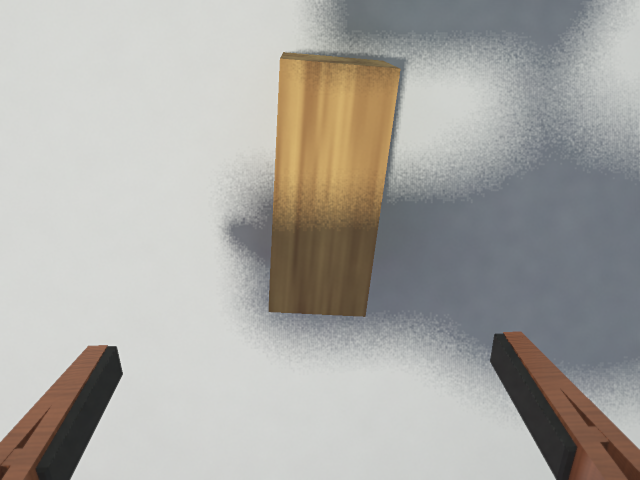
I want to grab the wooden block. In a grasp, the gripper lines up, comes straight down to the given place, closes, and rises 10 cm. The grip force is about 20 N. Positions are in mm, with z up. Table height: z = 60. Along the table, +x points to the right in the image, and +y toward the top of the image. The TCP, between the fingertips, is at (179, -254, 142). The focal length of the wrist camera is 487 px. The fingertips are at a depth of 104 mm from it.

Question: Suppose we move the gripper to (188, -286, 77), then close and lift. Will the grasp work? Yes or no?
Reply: No

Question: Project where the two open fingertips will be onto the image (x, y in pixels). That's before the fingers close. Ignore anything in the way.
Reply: (221, 316) and (438, 309)

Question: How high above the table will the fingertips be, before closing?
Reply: 17 mm

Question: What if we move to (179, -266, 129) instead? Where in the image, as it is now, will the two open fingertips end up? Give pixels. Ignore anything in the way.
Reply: (147, 364) and (465, 353)

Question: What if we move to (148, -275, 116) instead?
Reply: (50, 363) and (337, 353)
